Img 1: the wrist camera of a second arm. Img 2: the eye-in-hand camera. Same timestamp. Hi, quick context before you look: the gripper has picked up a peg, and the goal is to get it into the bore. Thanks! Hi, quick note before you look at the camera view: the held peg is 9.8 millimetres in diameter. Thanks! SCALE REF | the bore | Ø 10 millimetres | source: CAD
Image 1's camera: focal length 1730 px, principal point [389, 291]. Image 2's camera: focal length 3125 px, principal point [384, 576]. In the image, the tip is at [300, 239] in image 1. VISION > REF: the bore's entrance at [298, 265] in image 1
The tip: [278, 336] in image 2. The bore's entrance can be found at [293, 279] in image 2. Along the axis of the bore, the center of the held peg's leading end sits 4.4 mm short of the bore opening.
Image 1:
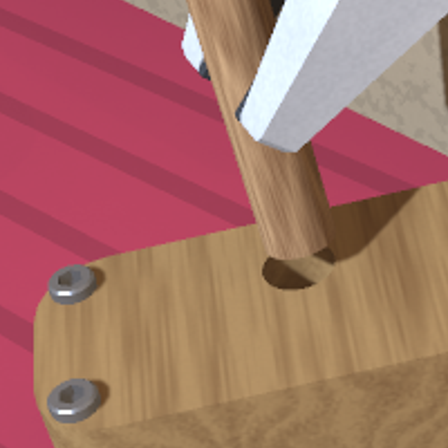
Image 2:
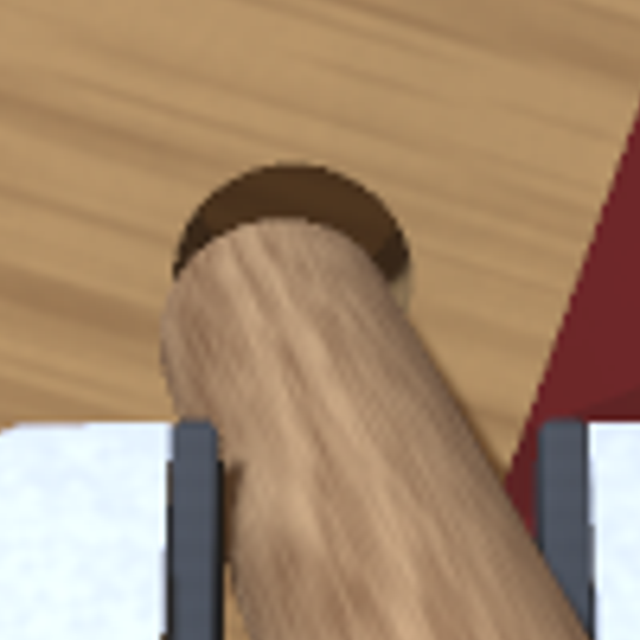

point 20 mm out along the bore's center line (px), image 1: [267, 145]
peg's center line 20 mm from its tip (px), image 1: [259, 105]
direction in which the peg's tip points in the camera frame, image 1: [0.23, 0.83, 0.51]
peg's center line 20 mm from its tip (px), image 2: [358, 517]
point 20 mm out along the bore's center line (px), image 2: [280, 448]
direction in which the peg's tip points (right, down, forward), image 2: [-0.17, -0.38, 0.91]
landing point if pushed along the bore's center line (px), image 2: [281, 303]
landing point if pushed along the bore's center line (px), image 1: [306, 264]

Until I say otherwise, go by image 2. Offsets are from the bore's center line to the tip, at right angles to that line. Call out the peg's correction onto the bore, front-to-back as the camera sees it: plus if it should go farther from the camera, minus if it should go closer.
-1.0 mm

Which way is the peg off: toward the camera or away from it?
Away from the camera, 1.0 mm.

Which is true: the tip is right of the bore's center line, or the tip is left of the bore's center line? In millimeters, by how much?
left, 0.4 mm

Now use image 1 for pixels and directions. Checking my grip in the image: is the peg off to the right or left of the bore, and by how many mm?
Right, 1.1 mm

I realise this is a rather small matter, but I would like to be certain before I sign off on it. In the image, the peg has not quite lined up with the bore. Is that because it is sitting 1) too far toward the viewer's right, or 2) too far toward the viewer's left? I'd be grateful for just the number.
1
